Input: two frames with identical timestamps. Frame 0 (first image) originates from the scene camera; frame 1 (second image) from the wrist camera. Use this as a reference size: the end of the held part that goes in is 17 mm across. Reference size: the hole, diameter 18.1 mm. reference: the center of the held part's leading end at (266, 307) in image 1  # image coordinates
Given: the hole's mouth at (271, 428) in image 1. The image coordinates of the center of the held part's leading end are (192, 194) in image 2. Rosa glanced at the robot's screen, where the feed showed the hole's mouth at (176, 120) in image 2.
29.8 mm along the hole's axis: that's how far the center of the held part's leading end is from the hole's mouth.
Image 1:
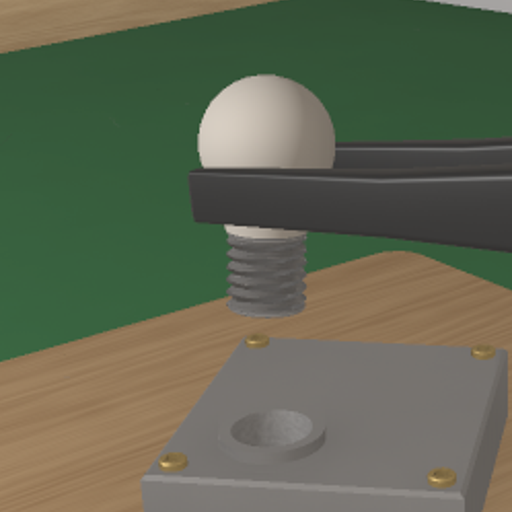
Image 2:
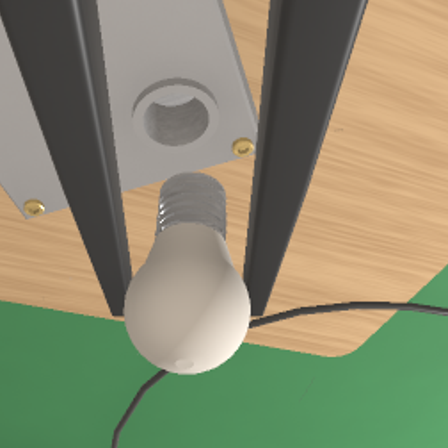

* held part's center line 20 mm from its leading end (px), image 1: (267, 215)
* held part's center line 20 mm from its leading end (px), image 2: (189, 257)
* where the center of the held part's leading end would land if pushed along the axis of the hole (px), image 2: (183, 114)
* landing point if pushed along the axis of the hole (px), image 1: (275, 433)

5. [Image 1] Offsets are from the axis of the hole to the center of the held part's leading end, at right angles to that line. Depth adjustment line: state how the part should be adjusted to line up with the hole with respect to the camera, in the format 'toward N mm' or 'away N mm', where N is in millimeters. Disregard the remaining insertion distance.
away 2.9 mm

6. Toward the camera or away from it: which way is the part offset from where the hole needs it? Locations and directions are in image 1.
Toward

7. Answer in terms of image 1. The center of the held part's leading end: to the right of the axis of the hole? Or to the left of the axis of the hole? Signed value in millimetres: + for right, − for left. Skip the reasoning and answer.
+0.7

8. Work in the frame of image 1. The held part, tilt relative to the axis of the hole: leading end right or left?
left

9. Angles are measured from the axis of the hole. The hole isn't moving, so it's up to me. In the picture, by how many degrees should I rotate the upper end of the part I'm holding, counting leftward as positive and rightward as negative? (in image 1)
4°

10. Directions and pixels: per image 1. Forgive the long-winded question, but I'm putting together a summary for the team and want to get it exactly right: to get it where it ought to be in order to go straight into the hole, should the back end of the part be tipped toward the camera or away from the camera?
Toward

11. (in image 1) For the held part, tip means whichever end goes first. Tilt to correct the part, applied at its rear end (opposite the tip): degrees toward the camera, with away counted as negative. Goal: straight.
5°

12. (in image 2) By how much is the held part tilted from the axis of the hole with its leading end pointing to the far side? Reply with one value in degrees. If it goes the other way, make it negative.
+1
